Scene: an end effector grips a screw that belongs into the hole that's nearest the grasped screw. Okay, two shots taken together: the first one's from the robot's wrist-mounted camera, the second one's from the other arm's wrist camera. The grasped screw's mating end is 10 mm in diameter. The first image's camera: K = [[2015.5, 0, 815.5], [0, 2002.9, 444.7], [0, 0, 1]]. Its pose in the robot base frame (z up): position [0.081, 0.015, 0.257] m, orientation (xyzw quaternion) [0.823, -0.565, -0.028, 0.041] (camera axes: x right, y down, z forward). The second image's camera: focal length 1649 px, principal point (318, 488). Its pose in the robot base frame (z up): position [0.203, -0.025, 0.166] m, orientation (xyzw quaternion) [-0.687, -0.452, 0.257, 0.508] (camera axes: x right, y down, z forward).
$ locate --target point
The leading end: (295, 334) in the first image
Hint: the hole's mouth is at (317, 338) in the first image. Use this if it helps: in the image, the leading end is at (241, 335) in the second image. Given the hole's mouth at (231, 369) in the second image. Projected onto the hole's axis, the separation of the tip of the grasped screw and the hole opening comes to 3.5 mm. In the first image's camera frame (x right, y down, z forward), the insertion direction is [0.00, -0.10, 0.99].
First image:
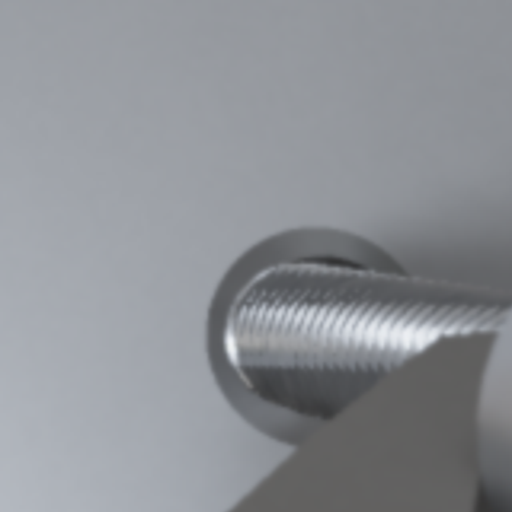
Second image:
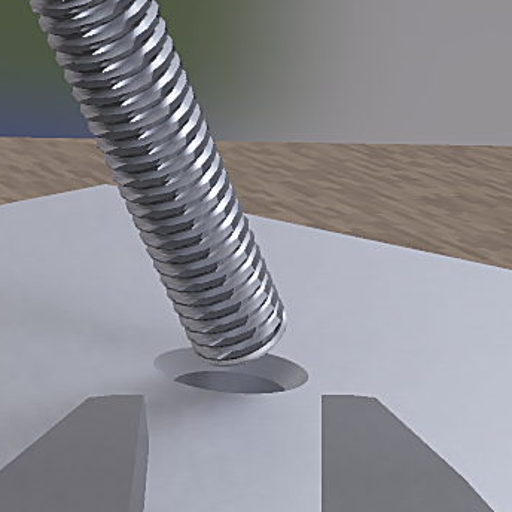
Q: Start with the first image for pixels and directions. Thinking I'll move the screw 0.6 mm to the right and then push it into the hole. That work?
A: Not yet. Tilt the screw's rear end 33 degrees to the left and 2 degrees toward the top of the picture, pivoting on its leading end. Then make that move, and guide it straight in.
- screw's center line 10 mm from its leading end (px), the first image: (348, 346)
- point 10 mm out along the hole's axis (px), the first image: (279, 346)
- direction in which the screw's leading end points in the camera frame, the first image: [-0.54, -0.12, 0.83]
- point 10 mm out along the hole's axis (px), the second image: (240, 270)
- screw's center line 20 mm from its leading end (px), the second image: (168, 171)
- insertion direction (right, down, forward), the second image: [-0.11, 0.93, 0.35]
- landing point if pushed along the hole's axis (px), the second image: (238, 369)
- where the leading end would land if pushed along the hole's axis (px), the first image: (308, 331)
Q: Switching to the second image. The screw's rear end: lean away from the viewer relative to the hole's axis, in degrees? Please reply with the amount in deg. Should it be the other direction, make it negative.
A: -24
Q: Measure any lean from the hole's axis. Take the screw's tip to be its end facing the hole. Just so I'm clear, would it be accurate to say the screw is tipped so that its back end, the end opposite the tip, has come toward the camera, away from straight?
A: Yes
